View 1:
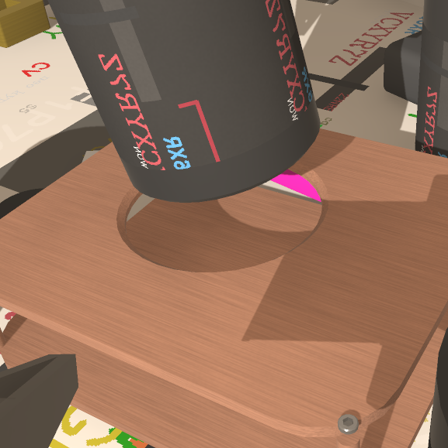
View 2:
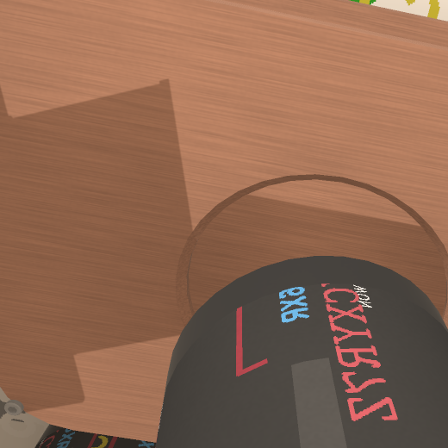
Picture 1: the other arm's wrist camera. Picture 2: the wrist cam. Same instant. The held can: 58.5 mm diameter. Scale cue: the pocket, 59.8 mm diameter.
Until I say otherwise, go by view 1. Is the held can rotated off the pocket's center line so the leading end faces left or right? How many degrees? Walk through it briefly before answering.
Leading end at [225, 148]
30 mm back along its center line: [193, 55]
If it were straight, that would be at [213, 53]
The difference has a component of 20.3 px left
At about 3.71 px/mm, that's 20.3 / 3.71 = 5.5 mm
Its rear end leans asin(5.5 / 30) = 11° that way, so its leading end points right
Final answer: 11° right

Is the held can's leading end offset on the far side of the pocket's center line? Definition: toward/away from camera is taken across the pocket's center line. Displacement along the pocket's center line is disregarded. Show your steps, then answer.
View 1: leading end at [225, 148], pocket at [223, 203]
View 2: leading end at [313, 372], pocket at [316, 302]
Let g be the gap along the axis, d the offset away from view 1's camera, and s the offset to the right in view 1
s ≈ 3.0 mm
In view 1 it looks 15.9 mm out along the axis: 0.82 g + 0.57 d = 15.9
In view 2 it looks 1.3 mm across the axis (right is positive): 0.57 d - 0.82 s = 1.3
Solving: g = 14.8 mm, d = 6.6 mm
Final answer: yes

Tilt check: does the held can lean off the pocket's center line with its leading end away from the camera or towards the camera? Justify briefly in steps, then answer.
If it were straight, the held can would be seen about 60° from end-on
It's seen about 63° from end-on
Its rear end leans 63 - 60 = 3° away from the camera, so its leading end points towards the camera
Final answer: towards

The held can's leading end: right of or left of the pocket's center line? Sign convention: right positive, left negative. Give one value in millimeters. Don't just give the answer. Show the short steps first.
Leading end at [225, 148], pocket at [223, 203]
Gap along the axis ≈ 14.8 mm
Pushed straight in, it lands at [231, 189]
Its miss has a component of 9.8 px right
Scale that way ≈ 3.28 px/mm
Offset = 9.8 / 3.28 = 3.0 mm
Final answer: 3.0
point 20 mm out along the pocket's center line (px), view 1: [215, 146]
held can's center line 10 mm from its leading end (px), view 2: [319, 406]
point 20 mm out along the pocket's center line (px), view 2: [308, 363]
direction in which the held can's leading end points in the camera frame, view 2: [-0.18, -0.41, 0.89]
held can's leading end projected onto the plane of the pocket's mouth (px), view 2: [319, 328]

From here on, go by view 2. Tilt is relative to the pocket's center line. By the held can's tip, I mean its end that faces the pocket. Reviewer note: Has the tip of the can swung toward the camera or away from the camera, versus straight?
The tip has swung 3° away from the camera.

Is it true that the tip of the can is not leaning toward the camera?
Yes
